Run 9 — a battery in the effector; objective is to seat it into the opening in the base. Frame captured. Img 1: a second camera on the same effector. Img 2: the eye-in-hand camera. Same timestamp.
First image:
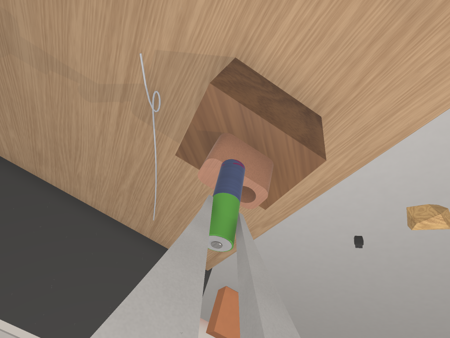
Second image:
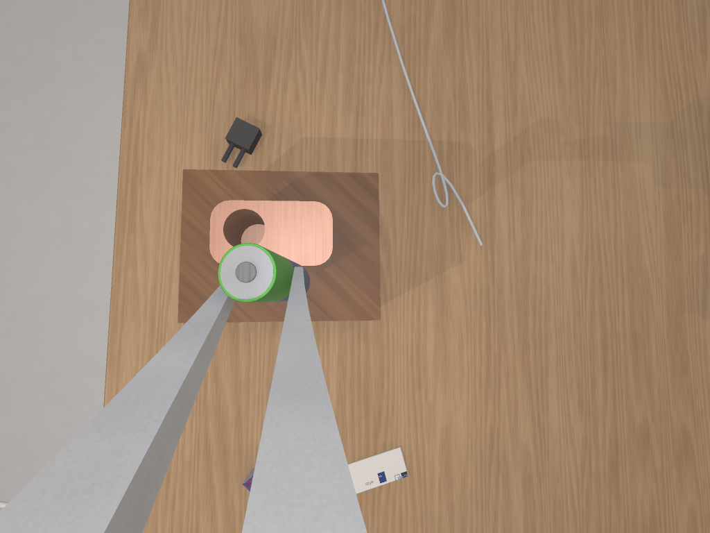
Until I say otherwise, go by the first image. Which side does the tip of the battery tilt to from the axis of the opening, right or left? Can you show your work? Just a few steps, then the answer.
Tip at (233, 168)
50 mm back along its center line: (222, 217)
If it were straight, that would be at (214, 213)
The difference has a component of 8.5 px right
At about 1.45 px/mm, that's 8.5 / 1.45 = 5.9 mm
Its rear end leans asin(5.9 / 50) = 7° that way, so its tip points left
So: left

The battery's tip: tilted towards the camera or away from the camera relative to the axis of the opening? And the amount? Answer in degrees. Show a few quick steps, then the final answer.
Tip at (233, 168)
50 mm back along its center line: (222, 217)
If it were straight, that would be at (214, 213)
The difference has a component of 1.8 px away from the camera
At about 0.88 px/mm, that's 1.8 / 0.88 = 2.0 mm
Its rear end leans asin(2.0 / 50) = 2° that way, so its tip points towards the camera
So: 2 degrees towards

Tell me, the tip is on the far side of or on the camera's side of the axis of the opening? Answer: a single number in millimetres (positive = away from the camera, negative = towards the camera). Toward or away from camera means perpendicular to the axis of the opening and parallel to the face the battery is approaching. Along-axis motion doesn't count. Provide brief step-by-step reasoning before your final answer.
The first image: tip at (233, 168), opening at (244, 194)
The second image: tip at (291, 281), opening at (244, 229)
Let g be the gap along the axis, d the offset away from the first image's camera, and s the offset to the right in the first image
s ≈ -17.6 mm
In the first image it looks -18.6 mm out along the axis: 0.73 g + 0.68 d + 0.04 s = -18.6
In the second image it looks 5.7 mm across the axis (down is positive): -0.54 d + 0.84 s = 5.7
Solving: g = 10.8 mm, d = -37.9 mm
So: -37.9

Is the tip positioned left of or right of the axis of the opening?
left
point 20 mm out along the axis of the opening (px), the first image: (239, 209)
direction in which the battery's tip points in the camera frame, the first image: [0.17, -0.68, 0.72]
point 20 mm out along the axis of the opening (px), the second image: (235, 221)
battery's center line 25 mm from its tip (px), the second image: (279, 279)
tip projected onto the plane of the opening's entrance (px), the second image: (292, 282)
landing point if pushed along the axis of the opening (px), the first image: (236, 160)
